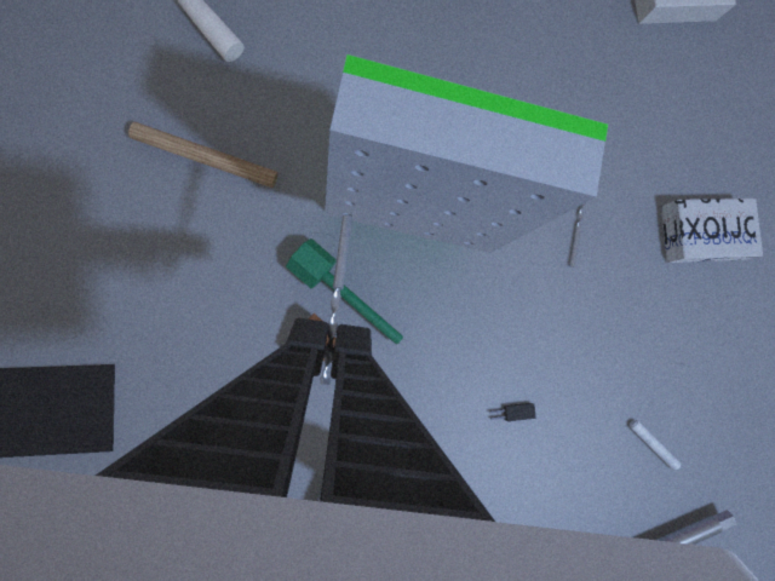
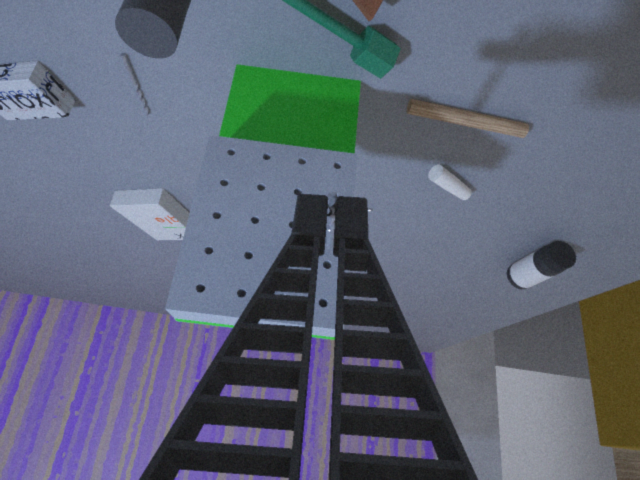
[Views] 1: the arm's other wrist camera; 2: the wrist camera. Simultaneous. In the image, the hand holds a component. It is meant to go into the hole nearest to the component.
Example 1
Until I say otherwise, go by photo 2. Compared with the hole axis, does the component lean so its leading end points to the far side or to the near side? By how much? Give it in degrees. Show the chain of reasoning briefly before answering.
If it were straight, the component would be seen about 24° from end-on
It's seen about 17° from end-on
Its back end leans 24 - 17 = 7° to the near side, so its leading end points to the far side
Answer: far side, 7°
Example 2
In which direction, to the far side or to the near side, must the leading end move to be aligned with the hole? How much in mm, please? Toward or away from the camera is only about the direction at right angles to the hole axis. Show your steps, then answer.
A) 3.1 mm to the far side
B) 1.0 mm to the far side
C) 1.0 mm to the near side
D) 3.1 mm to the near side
Photo 2: leading end at (330,246), hole at (327,264)
Photo 1: leading end at (347,216), hole at (357,173)
Let g be the gap along the axis, d the offset away from photo 2's camera, and s the offset to the right in photo 2
s ≈ -0.3 mm
In photo 2 it looks 7.6 mm out along the axis: 0.36 g + 0.93 d = 7.6
In photo 1 it looks 13.4 mm out along the axis: 0.95 g + 0.32 d - 0.04 s = 13.4
Solving: g = 13.0 mm, d = 3.1 mm
Answer: D
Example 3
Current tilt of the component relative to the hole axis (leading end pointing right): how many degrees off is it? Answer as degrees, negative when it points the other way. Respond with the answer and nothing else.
4
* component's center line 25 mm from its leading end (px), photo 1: (337,293)
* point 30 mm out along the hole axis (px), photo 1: (336,267)
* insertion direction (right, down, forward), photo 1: [0.20, -0.97, 0.13]
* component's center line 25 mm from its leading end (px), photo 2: (331,225)
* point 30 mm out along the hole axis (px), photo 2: (334,236)
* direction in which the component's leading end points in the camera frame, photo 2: [0.02, 0.31, 0.95]
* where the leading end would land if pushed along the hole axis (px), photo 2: (328,258)
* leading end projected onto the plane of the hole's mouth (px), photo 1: (356,176)
